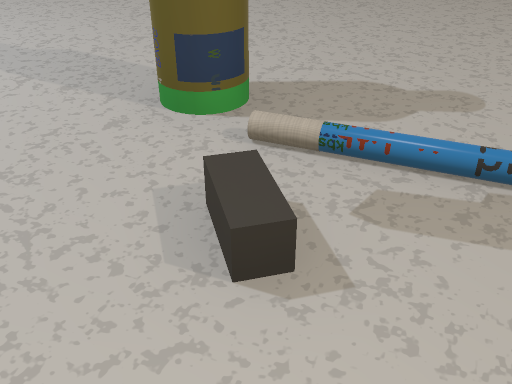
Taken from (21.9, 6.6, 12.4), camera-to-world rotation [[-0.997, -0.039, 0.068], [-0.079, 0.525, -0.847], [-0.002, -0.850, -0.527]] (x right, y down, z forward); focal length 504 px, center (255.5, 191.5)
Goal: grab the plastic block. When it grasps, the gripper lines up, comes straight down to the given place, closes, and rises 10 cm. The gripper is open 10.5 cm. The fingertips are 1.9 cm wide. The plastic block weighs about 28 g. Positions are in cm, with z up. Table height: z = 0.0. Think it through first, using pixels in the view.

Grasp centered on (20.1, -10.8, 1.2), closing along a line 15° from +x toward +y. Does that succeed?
Open fingertips: (205, 216) and (454, 191)
Their height above the table: 1.2 cm
Way in: clear.
The fingers overlap it by 1.2 cm from their tips.
Width at the pads: 2.3 cm
Once gripped, the pads press on it head-on.
Weight: about 28 g
Center of mass: (245, 209), 0.1 cm horizontally from the middle of where it's gripped
The pads can hold that.
Answer: Yes
